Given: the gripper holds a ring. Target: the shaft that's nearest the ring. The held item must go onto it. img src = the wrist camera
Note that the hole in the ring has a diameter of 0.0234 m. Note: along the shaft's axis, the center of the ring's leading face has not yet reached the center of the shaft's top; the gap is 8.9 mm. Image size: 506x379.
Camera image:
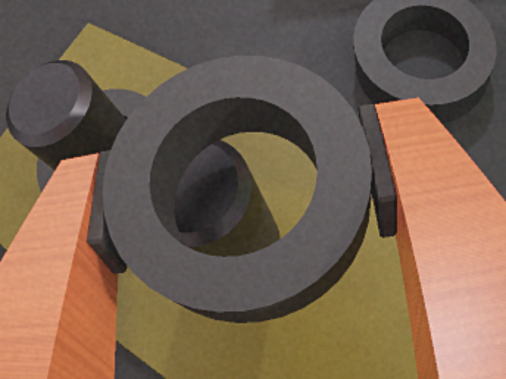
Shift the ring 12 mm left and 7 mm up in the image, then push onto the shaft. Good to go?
Yes. It's already straight, so go ahead.
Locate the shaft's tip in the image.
[189, 185]
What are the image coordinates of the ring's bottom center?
[247, 200]
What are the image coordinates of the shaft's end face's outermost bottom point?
[189, 232]
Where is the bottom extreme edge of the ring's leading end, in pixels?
[250, 323]
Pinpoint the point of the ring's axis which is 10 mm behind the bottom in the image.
[233, 176]
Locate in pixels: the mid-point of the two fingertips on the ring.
[238, 146]
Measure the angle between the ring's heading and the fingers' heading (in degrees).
74°
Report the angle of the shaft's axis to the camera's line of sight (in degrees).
27°
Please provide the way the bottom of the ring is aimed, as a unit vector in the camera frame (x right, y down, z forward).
[0.27, 0.35, 0.90]
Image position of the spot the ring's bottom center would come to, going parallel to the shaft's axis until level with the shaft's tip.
[257, 217]
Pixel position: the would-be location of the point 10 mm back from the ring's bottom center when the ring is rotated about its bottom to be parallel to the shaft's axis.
[233, 176]
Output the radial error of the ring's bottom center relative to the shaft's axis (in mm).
14 mm
